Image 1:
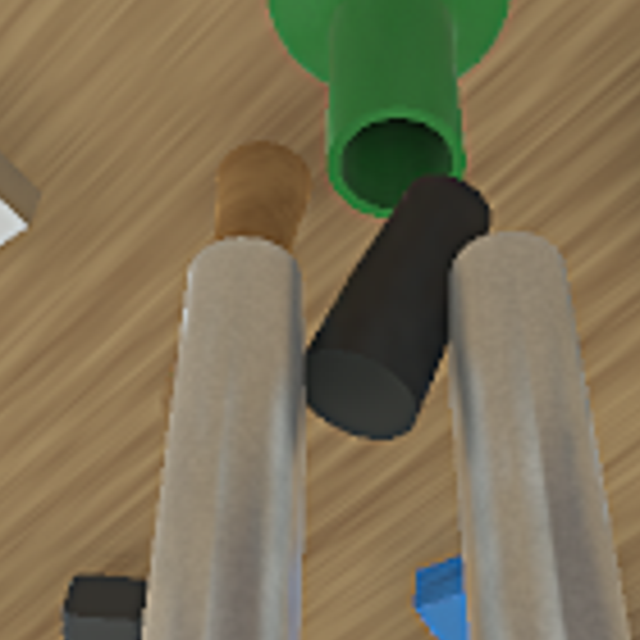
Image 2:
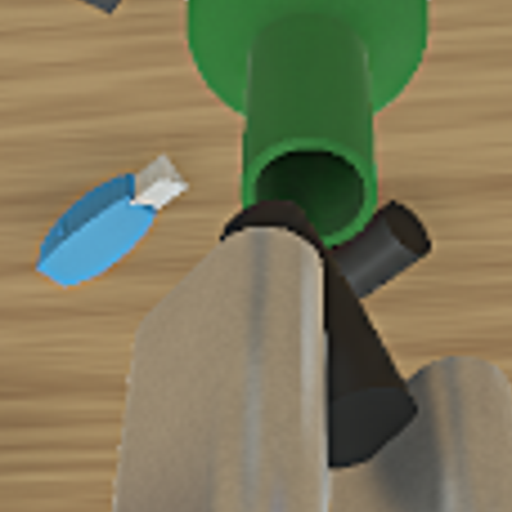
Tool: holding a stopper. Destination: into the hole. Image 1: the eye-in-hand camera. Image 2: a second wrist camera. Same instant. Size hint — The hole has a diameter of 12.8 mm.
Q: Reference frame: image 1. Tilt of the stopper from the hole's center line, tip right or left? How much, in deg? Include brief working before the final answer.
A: Tip at [448, 209]
20 mm back along its center line: [383, 339]
If it were straight, that would be at [458, 335]
The difference has a component of 75.8 px left
At about 10.29 px/mm, that's 75.8 / 10.29 = 7.4 mm
Its rear end leans asin(7.4 / 20) = 22° that way, so its tip points right
Final answer: right, 22°
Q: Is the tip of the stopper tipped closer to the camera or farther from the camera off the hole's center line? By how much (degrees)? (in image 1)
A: closer, 4°
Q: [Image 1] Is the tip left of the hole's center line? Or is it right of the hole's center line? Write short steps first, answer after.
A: Tip at [448, 209], hole at [396, 164]
Gap along the axis ≈ 10.3 mm
Pushed straight in, it lands at [443, 153]
Its miss has a component of 47.7 px right
Scale that way ≈ 8.91 px/mm
Offset = 47.7 / 8.91 = 5.4 mm
Final answer: right
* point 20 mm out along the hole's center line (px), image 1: [401, 279]
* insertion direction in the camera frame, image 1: [0.01, -0.64, 0.77]
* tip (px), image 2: [263, 232]
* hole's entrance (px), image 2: [309, 194]
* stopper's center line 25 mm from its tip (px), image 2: [346, 408]
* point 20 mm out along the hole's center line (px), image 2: [310, 306]
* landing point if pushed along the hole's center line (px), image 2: [265, 178]
